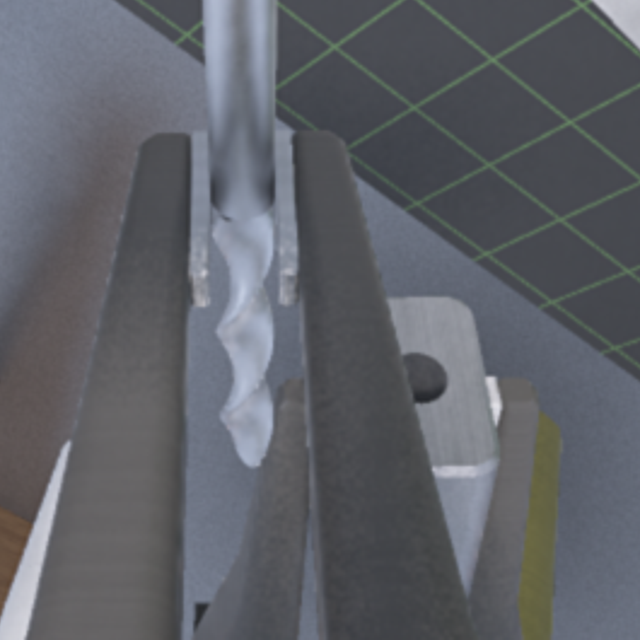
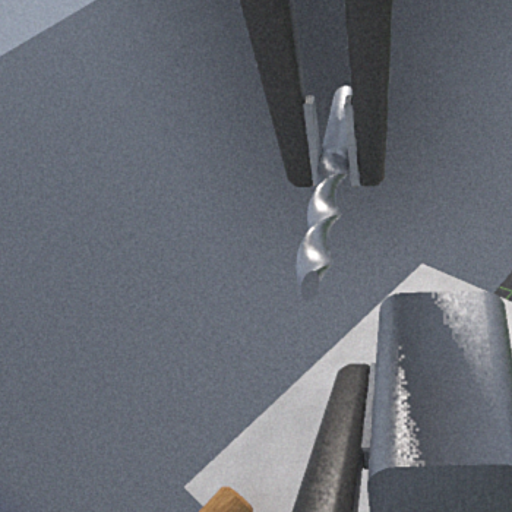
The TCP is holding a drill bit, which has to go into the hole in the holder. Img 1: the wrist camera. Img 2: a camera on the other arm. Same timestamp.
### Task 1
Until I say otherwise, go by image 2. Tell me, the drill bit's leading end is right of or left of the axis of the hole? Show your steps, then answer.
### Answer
Leading end at (310, 285), hole at (448, 353)
Gap along the axis ≈ 4.6 mm
Pushed straight in, it lands at (307, 300)
Its miss has a component of 144.4 px left
Scale that way ≈ 5.11 px/mm
Offset = 144.4 / 5.11 = 28.3 mm
Answer: Left
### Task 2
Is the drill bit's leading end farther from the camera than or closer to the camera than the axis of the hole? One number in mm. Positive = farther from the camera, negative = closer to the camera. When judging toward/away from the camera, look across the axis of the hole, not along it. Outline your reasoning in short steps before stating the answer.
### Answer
Image 2: leading end at (310, 285), hole at (448, 353)
Image 1: leading end at (247, 445), hole at (417, 377)
Let g be the gap along the axis, d the offset away from image 2's camera, and s the offset to the right in image 2
s ≈ -28.3 mm
In image 2 it looks 14.4 mm out along the axis: 0.67 g - 0.73 d - 0.11 s = 14.4
In image 1 it looks -13.6 mm out along the axis: 0.59 g + 0.76 d + 0.27 s = -13.6
Solving: g = 4.5 mm, d = -11.3 mm
Answer: -11.3
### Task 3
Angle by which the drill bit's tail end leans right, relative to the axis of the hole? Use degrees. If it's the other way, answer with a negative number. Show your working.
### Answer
Leading end at (310, 285)
50 mm back along its center line: (333, 165)
If it were straight, that would be at (333, 165)
The difference has a component of 0.0 px left
At about 4.06 px/mm, that's 0.0 / 4.06 = 0.0 mm
Its tail end leans asin(0.0 / 50) = 0° that way
Answer: 0
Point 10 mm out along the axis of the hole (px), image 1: (423, 338)
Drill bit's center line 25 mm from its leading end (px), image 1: (245, 337)
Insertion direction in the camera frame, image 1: [0.01, 0.77, 0.64]
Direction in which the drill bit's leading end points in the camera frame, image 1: [0.01, 0.77, 0.64]
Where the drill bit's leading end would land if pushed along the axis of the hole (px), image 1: (247, 462)
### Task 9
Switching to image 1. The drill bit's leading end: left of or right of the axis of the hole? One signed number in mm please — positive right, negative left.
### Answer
-24.9
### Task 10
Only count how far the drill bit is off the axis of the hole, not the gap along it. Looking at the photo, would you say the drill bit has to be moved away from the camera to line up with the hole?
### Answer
Yes
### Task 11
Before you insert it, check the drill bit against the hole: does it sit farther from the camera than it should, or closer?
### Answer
Closer
